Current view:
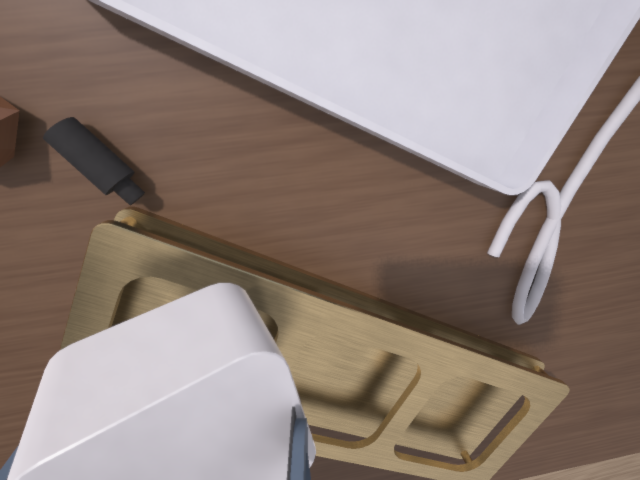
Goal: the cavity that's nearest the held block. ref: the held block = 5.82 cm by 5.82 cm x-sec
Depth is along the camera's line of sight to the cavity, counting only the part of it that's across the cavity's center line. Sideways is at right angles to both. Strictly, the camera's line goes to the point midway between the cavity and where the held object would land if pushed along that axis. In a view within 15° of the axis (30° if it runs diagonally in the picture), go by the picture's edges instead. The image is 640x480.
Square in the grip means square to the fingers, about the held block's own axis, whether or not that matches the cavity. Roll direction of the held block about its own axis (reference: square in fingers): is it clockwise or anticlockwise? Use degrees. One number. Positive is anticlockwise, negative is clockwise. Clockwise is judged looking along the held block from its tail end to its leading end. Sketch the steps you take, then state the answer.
Across its leading end, its midline runs from (86, 426) to (263, 336)
Square in the fingers, that would run from (78, 415) to (265, 346)
So it's rolled about 10° anticlockwise
So: 10
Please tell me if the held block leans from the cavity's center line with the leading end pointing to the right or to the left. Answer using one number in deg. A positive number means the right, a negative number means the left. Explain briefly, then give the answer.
Leading end at (183, 376)
30 mm back along its center line: (197, 459)
If it were straight, that would be at (150, 470)
The difference has a component of 41.4 px to the right
At about 4.1 px/mm, that's 41.4 / 4.1 = 10.1 mm
Its tail end leans asin(10.1 / 30) = 20° that way, so its leading end points to the left
So: -20
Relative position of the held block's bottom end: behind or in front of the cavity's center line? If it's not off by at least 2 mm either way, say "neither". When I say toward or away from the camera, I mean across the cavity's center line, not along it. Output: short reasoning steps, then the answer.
Leading end at (183, 376), cavity at (187, 356)
Gap along the axis ≈ 20.4 mm
Pushed straight in, it lands at (197, 337)
Its miss has a component of 21.1 px toward the viewer
Scale that way ≈ 2.04 px/mm
Offset = 21.1 / 2.04 = 10.3 mm
So: In front
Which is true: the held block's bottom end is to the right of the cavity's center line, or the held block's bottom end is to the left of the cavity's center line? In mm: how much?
Right, 1.1 mm
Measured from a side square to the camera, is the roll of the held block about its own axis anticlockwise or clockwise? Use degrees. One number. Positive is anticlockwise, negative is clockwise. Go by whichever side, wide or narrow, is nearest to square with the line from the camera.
14
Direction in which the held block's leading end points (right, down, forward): [-0.47, -0.36, 0.81]
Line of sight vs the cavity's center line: 43°
